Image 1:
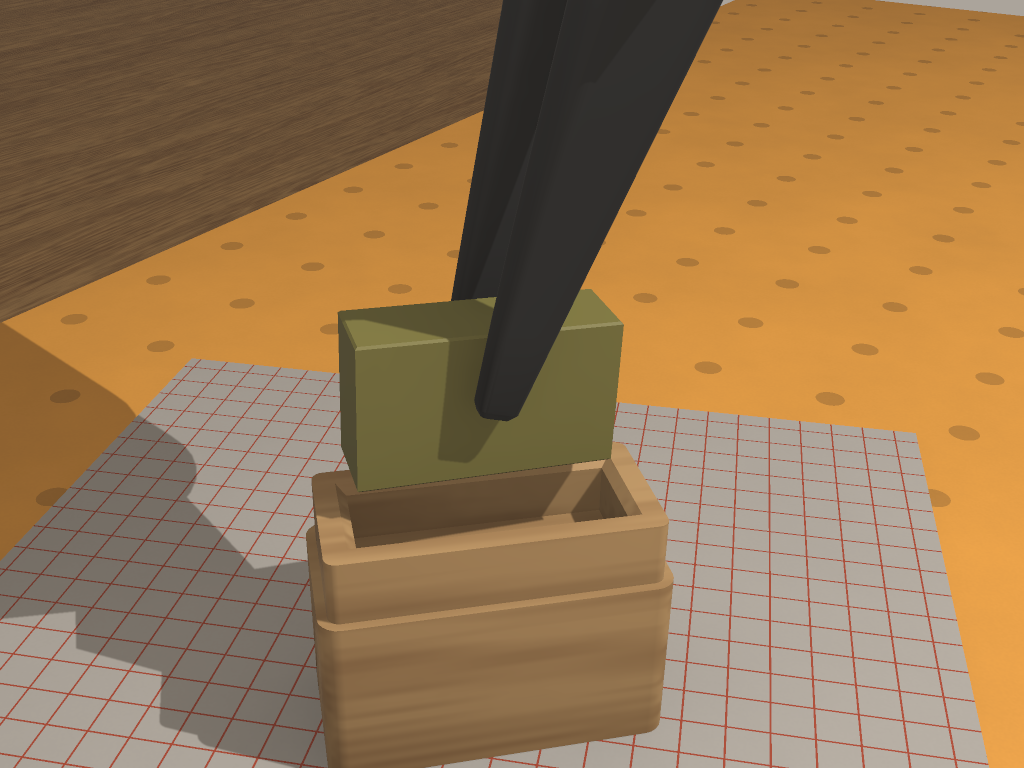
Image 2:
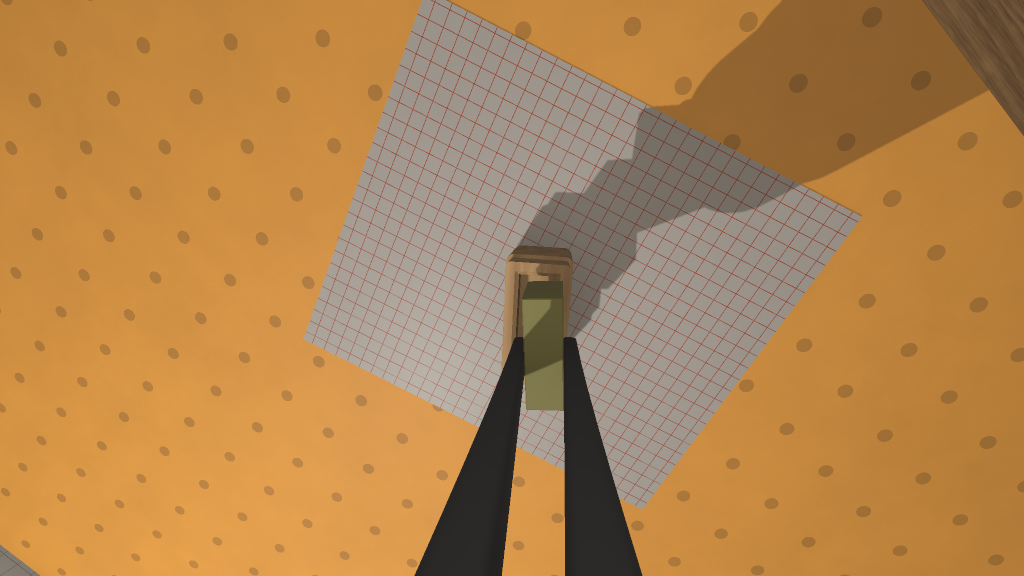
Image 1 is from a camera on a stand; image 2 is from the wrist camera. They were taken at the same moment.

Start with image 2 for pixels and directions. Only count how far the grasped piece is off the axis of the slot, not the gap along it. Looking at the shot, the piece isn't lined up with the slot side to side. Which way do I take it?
Left

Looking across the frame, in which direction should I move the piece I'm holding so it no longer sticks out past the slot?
To the left.

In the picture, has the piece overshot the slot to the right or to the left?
It has overshot to the right.

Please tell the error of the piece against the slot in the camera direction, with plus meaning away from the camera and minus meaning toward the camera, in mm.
-1 mm

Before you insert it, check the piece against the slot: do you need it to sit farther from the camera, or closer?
Farther

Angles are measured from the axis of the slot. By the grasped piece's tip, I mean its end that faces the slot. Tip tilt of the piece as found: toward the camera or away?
As found, the tip is tilted 1.7° toward the camera.

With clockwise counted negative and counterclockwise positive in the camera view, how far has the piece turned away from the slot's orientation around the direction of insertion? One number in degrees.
+5.0°
